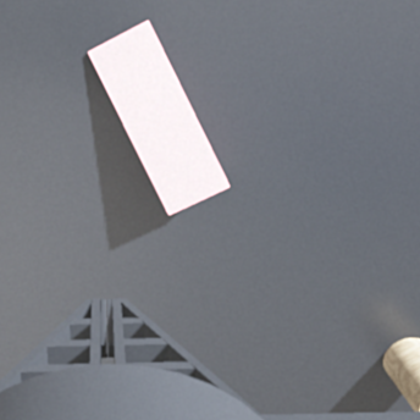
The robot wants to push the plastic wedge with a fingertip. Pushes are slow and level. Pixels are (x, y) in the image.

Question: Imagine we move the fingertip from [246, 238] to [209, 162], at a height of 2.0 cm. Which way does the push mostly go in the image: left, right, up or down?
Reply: up

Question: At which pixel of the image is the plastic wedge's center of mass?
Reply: [167, 136]

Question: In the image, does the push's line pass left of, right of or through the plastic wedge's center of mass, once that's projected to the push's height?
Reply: Right of it

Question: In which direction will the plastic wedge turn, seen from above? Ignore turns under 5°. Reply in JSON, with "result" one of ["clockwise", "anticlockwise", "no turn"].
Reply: {"result": "anticlockwise"}
